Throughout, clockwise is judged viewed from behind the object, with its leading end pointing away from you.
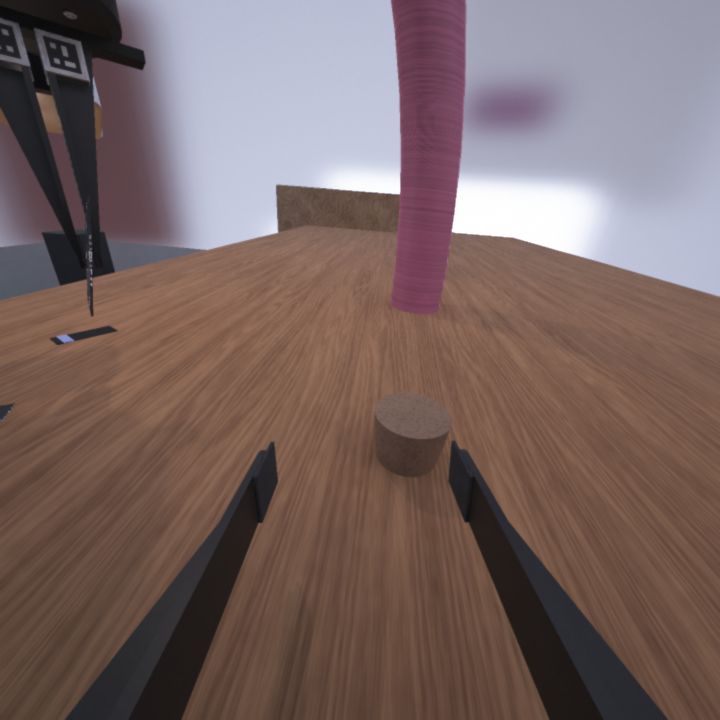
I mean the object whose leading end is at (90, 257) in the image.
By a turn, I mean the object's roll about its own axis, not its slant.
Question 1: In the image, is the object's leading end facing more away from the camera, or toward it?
toward

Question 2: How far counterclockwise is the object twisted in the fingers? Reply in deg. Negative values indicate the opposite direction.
+12
